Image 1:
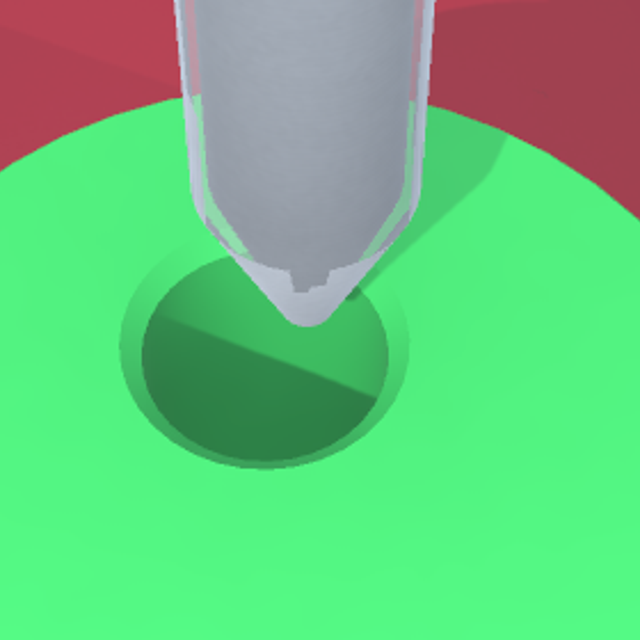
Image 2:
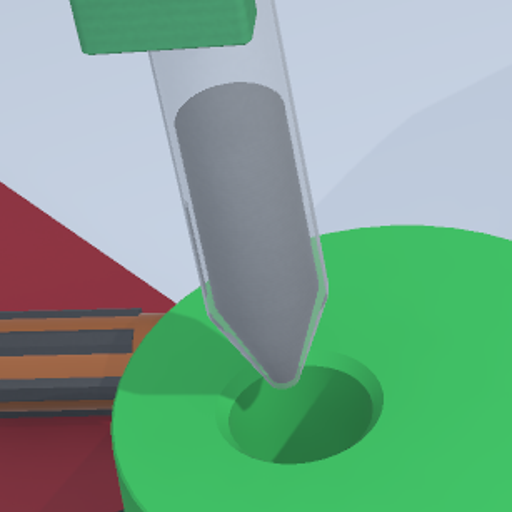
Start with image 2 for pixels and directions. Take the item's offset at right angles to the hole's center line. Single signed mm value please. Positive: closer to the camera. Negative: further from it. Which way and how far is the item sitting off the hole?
-3.7
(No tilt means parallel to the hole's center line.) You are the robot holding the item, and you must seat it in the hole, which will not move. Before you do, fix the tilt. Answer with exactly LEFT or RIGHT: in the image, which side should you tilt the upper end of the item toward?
RIGHT
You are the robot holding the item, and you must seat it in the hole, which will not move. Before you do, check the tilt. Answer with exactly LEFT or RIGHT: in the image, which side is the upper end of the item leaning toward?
LEFT
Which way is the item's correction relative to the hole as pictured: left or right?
Right
